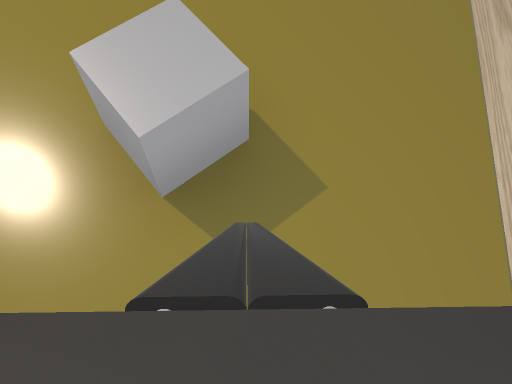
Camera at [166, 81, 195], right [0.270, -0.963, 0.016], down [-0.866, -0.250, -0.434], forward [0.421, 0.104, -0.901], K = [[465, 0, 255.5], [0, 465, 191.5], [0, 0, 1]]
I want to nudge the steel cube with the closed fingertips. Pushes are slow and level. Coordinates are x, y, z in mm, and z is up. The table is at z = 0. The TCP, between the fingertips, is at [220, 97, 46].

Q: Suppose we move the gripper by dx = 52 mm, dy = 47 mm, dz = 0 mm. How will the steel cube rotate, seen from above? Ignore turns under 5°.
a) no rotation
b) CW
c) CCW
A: a
